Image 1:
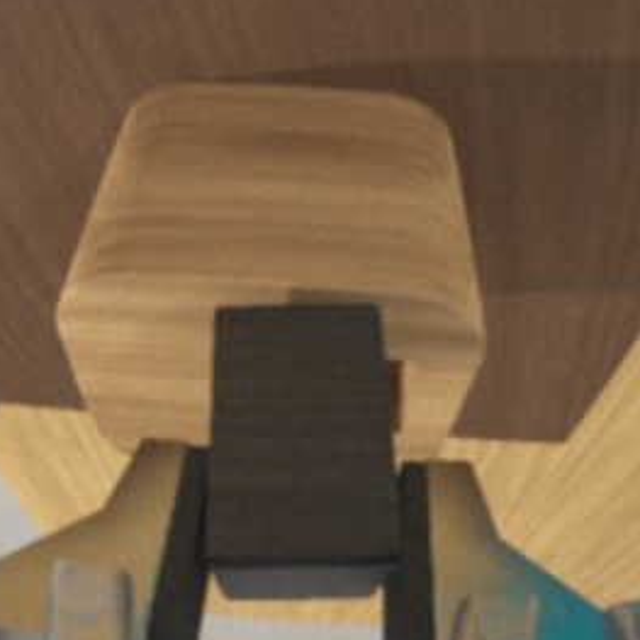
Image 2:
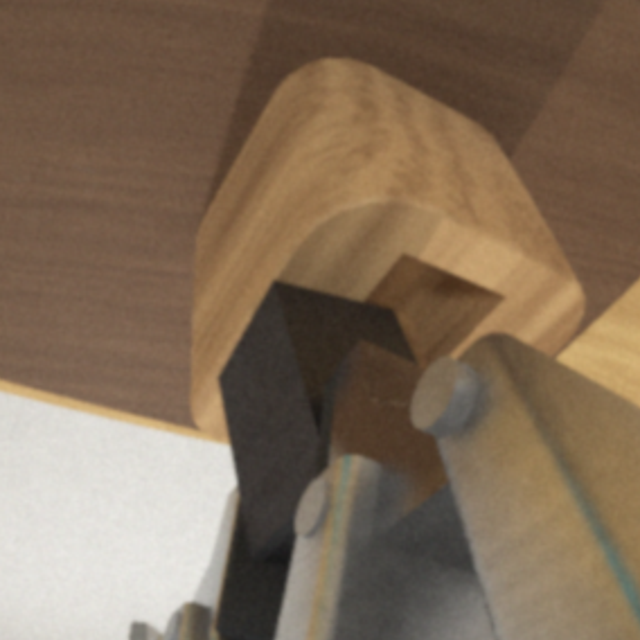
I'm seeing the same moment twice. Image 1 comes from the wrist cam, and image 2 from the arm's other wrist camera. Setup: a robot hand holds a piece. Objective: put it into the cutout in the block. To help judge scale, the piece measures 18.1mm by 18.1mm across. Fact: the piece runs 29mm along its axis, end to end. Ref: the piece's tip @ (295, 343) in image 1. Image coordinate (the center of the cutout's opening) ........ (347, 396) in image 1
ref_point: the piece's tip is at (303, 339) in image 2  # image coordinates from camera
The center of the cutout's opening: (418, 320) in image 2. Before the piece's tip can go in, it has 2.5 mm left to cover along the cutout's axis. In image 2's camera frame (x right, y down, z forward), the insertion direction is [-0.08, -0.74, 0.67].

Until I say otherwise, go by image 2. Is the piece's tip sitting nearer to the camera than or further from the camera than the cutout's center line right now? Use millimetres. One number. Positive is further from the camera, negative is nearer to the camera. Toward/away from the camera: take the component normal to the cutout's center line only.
-4
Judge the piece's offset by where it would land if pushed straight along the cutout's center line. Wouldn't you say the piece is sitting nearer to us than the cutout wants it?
Yes
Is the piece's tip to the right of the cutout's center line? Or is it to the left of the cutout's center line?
Left
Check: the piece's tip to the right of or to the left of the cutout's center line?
Left
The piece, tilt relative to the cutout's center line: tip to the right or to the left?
Left
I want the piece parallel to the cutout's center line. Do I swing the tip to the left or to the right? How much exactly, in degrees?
Right, 7°
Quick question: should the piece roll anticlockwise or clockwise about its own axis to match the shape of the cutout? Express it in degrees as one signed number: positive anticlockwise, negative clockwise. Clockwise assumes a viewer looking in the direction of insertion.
-2
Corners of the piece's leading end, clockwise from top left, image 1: (222, 305), (370, 303), (357, 375), (231, 377)
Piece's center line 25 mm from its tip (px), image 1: (301, 547)
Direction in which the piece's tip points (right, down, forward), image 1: [0.00, -0.87, 0.49]
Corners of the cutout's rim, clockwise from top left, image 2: (402, 252), (507, 296), (429, 374), (328, 343)
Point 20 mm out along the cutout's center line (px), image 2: (451, 438)
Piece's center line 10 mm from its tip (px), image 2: (320, 395)
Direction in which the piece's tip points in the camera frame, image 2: [-0.21, -0.70, 0.68]
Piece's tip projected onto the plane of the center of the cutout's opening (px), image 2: (301, 326)
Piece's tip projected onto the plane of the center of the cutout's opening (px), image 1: (296, 326)
